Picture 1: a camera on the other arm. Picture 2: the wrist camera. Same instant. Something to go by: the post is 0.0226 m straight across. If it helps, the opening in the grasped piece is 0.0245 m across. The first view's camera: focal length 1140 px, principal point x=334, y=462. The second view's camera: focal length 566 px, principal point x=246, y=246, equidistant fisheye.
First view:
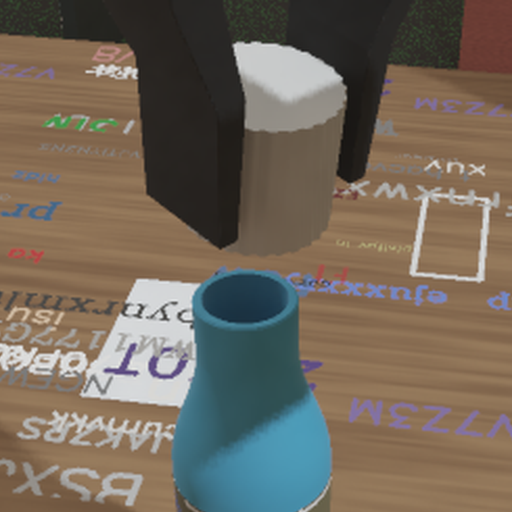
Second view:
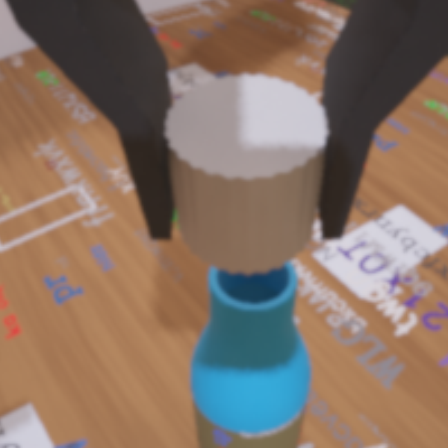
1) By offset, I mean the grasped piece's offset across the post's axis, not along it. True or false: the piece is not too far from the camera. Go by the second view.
True

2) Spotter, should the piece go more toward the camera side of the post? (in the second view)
No

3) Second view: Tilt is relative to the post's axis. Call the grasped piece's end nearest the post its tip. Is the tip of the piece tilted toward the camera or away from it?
away

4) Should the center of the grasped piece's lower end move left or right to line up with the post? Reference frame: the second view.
right

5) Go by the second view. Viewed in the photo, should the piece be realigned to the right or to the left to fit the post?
Right

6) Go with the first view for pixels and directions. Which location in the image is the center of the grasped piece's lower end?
x=255, y=208

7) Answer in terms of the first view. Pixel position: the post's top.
x=245, y=298

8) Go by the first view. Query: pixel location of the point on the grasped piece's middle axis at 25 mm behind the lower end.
x=263, y=92

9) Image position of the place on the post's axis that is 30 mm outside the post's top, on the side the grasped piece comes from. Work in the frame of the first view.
x=239, y=168

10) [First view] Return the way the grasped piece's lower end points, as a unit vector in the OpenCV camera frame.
[-0.11, 0.65, 0.75]

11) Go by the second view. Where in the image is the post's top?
x=253, y=276

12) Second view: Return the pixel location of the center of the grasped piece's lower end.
x=246, y=217

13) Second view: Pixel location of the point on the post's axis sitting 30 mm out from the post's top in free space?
x=255, y=179

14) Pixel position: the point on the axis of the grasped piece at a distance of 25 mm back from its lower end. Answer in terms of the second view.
x=246, y=126

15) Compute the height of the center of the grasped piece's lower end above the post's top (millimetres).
25 mm

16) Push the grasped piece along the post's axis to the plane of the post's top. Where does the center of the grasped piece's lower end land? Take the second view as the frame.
x=245, y=294

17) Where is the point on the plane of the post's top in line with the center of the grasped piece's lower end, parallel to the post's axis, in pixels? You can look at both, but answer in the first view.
x=258, y=314

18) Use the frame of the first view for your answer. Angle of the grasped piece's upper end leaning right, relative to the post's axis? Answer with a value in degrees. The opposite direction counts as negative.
5

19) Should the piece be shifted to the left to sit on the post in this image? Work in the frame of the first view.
Yes

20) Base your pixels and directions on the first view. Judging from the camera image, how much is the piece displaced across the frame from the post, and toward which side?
3 mm toward the right
